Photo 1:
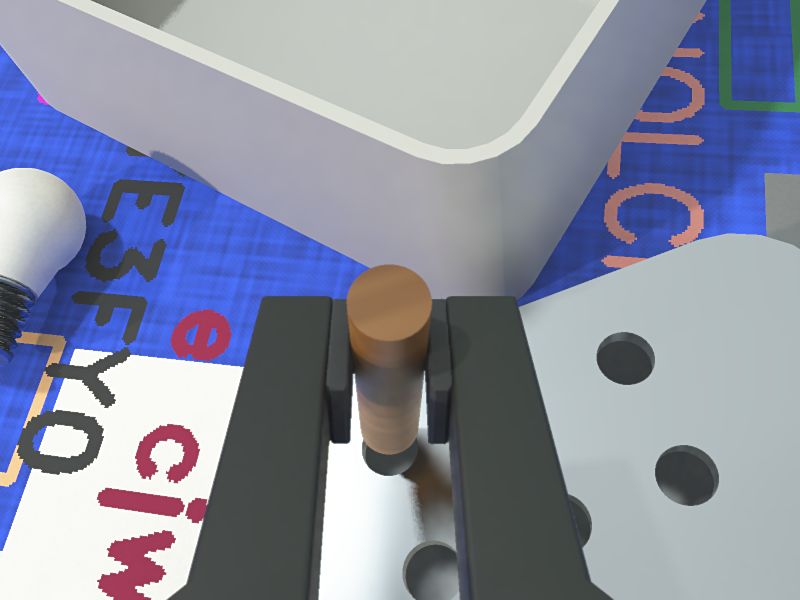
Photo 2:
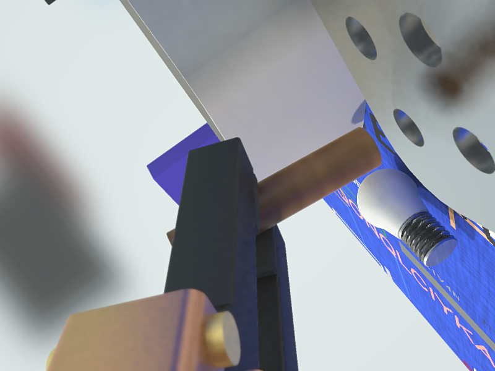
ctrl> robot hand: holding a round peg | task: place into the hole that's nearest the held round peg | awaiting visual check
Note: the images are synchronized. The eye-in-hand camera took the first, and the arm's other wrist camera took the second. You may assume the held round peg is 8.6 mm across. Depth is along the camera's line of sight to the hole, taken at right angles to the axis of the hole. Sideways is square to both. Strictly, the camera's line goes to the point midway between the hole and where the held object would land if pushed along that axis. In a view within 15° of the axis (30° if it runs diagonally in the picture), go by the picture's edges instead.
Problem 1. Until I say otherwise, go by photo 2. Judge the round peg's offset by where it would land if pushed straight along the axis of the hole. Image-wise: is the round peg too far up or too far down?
Too far up
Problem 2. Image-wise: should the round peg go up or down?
Down
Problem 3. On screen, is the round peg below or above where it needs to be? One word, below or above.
above
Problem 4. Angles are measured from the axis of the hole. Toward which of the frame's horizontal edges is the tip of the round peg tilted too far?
Toward the bottom edge
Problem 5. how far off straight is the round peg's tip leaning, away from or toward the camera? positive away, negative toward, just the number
+6°
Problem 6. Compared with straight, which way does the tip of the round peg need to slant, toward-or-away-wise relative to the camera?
Toward the camera
